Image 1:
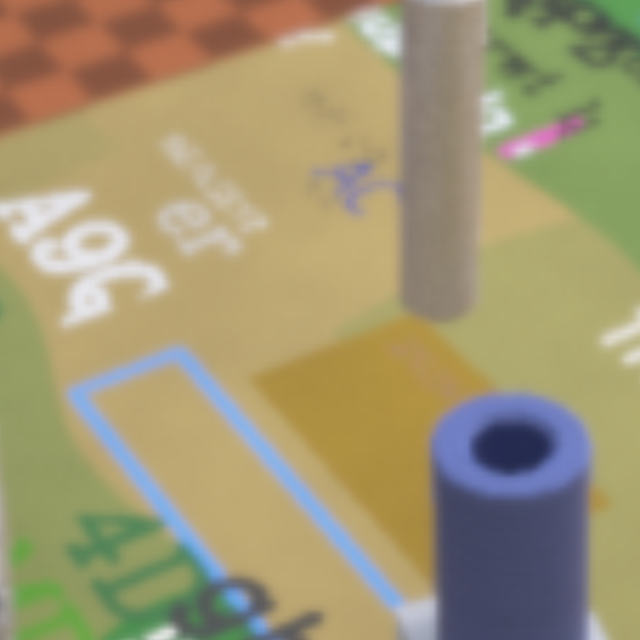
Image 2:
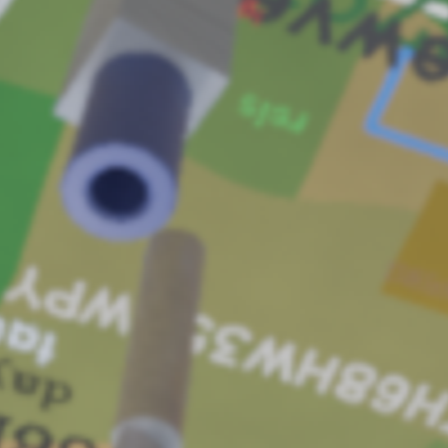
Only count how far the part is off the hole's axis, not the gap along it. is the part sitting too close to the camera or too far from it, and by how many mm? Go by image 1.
too far from the camera, 6.0 mm
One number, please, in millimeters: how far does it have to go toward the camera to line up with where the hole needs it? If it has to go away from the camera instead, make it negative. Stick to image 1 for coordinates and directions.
+6.0 mm
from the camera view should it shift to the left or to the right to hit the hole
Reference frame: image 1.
to the right
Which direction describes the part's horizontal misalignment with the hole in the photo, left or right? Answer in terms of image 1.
Left
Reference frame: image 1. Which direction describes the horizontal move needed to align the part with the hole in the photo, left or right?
Right
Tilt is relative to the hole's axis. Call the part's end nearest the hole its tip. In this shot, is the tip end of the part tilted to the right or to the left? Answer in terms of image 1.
It's tilted to the left.
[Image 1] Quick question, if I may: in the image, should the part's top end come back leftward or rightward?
It should come back 2.1° leftward.
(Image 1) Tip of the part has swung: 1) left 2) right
1
